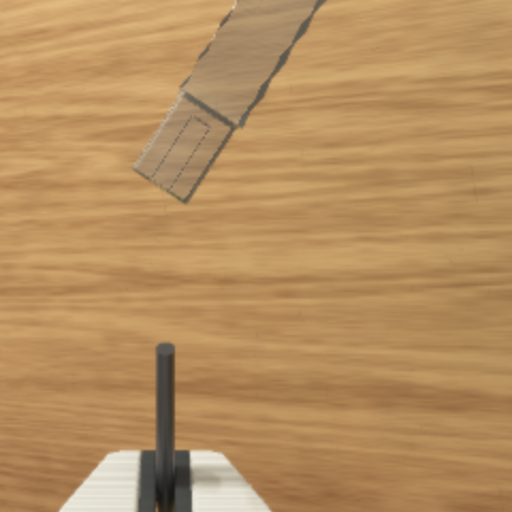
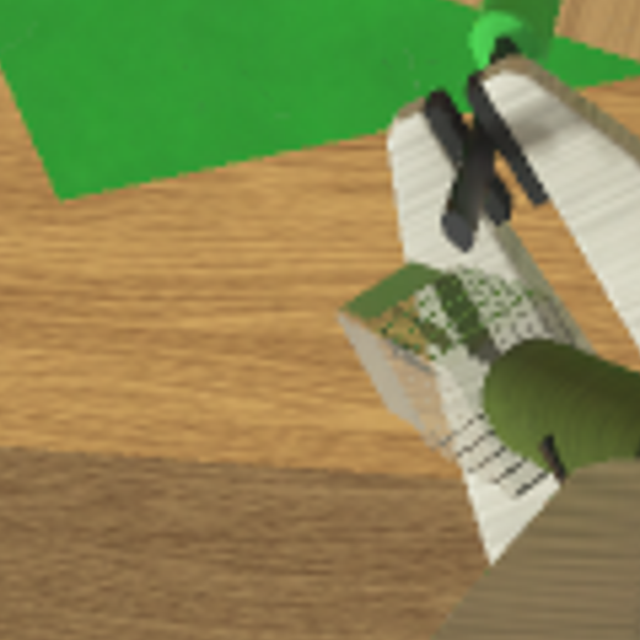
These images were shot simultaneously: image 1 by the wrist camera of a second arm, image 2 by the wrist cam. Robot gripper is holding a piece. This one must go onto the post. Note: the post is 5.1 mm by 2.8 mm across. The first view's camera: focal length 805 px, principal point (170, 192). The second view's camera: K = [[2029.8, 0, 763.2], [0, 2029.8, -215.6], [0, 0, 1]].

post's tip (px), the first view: (165, 348)
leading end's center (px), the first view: (159, 185)
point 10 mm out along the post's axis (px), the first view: (165, 282)
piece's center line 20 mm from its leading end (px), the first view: (236, 67)
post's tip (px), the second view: (457, 231)
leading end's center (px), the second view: (402, 335)
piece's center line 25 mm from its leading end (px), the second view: (489, 375)
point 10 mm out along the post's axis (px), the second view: (444, 279)
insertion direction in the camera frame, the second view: [-0.01, -0.27, 0.96]
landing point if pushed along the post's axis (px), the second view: (438, 216)
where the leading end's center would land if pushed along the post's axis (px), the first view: (159, 342)
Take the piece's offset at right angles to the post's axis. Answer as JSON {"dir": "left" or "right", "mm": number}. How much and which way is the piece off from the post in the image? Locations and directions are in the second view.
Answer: {"dir": "left", "mm": 2.3}
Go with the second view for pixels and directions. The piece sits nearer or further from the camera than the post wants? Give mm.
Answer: Nearer, 1.1 mm.
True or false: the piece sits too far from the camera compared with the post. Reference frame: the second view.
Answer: False
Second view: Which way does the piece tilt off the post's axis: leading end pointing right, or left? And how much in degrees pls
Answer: 18 degrees left
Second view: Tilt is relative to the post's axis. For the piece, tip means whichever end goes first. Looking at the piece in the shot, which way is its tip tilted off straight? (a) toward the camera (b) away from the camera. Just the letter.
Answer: b
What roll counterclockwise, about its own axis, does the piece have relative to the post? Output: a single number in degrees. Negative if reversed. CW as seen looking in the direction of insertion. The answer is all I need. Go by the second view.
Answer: -2
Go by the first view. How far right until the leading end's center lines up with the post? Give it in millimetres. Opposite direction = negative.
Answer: 0.9
